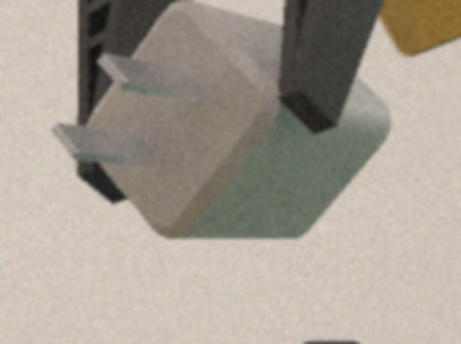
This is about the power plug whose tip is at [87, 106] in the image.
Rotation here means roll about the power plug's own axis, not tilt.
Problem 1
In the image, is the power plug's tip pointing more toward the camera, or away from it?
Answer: toward

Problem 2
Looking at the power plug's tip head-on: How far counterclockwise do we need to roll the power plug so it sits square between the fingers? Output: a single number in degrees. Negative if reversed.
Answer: -31.5

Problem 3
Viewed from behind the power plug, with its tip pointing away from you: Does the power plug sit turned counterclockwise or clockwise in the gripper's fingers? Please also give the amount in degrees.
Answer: clockwise, 31.5°

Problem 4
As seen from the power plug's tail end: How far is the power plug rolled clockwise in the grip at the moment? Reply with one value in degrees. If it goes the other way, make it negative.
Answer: 31.5

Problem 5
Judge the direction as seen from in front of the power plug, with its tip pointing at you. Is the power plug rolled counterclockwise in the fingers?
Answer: yes
